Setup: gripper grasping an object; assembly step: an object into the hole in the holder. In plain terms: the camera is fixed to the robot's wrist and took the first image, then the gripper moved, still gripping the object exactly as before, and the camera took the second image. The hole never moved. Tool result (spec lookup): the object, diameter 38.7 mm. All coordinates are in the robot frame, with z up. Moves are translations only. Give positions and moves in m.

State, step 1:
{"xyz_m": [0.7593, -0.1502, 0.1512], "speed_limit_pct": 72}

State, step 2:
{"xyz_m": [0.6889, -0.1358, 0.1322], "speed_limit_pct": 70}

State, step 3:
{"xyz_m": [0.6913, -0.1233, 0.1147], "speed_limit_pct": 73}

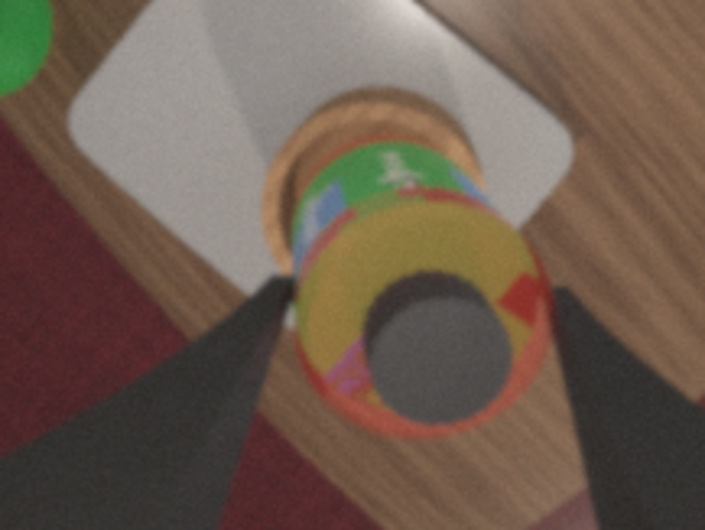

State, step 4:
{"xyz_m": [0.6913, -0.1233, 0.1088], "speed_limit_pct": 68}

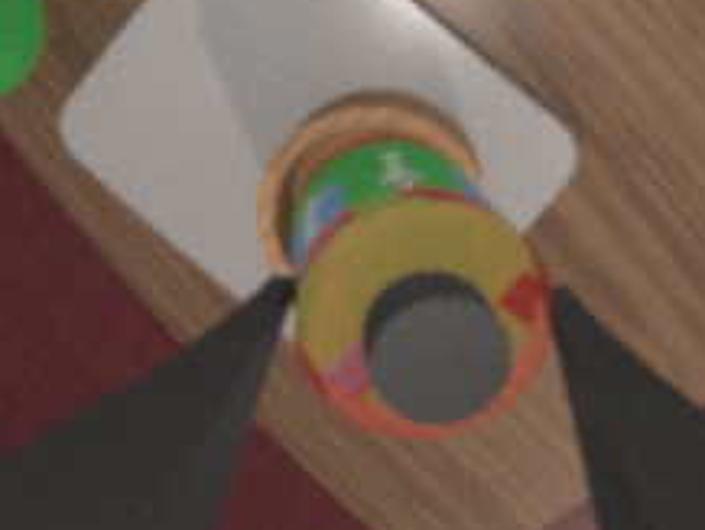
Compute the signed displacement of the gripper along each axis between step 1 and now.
[-0.0680, 0.0269, -0.0424]

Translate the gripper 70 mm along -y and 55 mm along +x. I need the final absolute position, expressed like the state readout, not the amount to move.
[0.7463, -0.1933, 0.1088]

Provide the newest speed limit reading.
68%
